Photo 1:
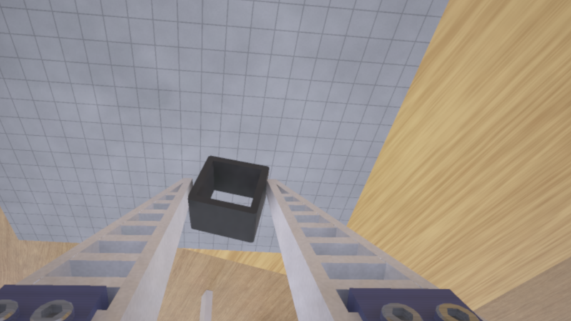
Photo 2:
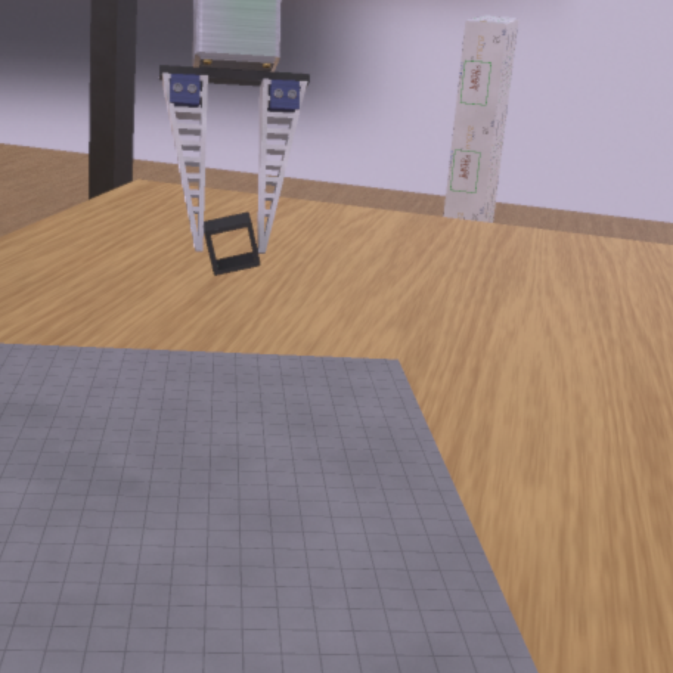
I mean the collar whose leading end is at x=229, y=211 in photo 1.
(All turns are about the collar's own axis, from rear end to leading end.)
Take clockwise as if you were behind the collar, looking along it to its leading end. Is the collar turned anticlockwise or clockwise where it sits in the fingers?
Clockwise
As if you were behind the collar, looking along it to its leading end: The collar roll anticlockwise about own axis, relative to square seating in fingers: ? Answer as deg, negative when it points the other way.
-15
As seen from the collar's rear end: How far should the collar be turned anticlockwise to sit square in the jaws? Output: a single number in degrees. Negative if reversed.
+15
